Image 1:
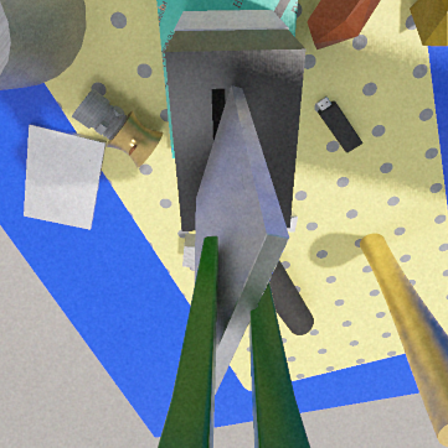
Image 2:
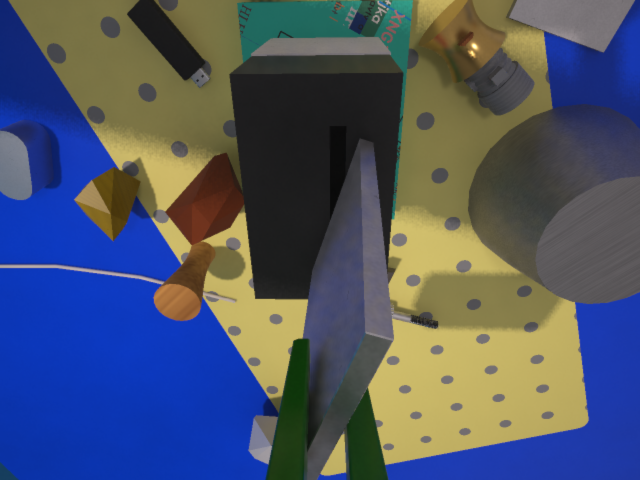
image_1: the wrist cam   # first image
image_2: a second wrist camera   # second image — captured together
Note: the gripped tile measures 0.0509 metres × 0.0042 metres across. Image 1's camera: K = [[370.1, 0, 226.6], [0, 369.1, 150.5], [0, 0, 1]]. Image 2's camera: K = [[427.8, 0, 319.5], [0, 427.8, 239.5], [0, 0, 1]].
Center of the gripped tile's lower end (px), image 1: x=217, y=147
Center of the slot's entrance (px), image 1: x=219, y=151
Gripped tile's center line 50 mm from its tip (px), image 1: x=224, y=230
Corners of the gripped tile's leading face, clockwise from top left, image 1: x=231, y=85, x=242, y=88, x=205, y=200, x=196, y=198
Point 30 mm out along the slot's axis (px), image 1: x=220, y=195
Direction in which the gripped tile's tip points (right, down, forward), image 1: [-0.06, -0.46, 0.88]
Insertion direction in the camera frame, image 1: [-0.03, -0.48, 0.88]
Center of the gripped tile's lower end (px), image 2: x=340, y=212
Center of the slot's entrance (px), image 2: x=337, y=204
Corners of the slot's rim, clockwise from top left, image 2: x=329, y=126, x=346, y=126, x=343, y=269, x=330, y=269
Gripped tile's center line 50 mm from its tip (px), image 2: x=333, y=314
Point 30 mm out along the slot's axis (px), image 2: x=337, y=254
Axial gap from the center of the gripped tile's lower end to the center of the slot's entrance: 0.9 mm
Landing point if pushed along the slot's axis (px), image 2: x=340, y=210
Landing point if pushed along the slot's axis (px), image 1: x=217, y=146
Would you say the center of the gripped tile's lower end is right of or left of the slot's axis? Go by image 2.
Right
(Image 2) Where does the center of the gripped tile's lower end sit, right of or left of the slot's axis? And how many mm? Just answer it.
Right, 0.8 mm
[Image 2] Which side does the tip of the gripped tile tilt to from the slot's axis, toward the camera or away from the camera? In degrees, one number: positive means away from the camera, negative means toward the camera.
-1
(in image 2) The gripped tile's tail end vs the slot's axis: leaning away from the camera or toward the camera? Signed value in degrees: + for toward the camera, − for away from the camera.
-1
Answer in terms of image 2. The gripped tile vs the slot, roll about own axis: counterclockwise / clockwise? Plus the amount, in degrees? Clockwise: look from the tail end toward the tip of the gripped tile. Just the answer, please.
Clockwise, 17°
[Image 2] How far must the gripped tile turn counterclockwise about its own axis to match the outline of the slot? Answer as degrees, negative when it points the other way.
+17
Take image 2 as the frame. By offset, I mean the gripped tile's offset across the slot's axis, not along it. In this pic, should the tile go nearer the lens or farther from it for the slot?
Nearer
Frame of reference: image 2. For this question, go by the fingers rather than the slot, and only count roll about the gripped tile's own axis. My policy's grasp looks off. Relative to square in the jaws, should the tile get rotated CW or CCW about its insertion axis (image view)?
CCW
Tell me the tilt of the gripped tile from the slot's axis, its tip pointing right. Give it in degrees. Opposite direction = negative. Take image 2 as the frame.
+2
